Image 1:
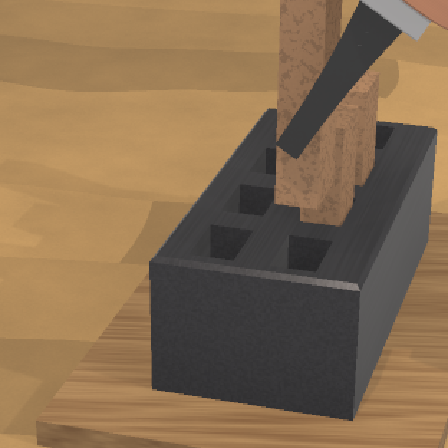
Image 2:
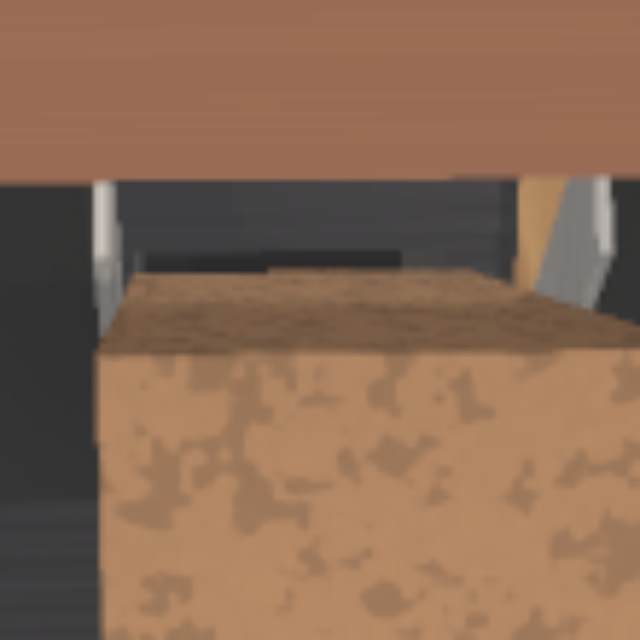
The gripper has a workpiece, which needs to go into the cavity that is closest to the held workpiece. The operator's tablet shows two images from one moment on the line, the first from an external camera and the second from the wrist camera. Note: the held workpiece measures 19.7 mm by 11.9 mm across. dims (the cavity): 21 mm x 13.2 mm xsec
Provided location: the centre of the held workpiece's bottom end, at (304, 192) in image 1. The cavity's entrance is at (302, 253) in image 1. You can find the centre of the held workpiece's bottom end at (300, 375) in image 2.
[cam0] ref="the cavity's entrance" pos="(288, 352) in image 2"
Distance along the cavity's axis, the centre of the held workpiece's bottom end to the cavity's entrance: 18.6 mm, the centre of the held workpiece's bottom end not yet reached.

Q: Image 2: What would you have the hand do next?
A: It's lined up and straight, so slide it straight in.
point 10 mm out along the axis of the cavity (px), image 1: (303, 221)
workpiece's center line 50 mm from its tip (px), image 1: (311, 16)
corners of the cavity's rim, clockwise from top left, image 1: (288, 235), (332, 241), (316, 272), (270, 265)
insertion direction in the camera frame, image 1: [-0.03, 0.86, 0.51]
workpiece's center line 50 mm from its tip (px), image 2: (369, 489)
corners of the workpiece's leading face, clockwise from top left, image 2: (134, 273), (467, 270), (461, 474), (137, 477)
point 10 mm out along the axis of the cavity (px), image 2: (294, 365)
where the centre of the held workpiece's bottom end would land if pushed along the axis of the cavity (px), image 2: (287, 350)
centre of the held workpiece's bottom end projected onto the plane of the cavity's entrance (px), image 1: (302, 253)
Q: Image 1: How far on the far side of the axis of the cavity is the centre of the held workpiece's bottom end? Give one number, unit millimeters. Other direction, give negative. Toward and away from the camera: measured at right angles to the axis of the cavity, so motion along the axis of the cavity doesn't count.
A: 0.0
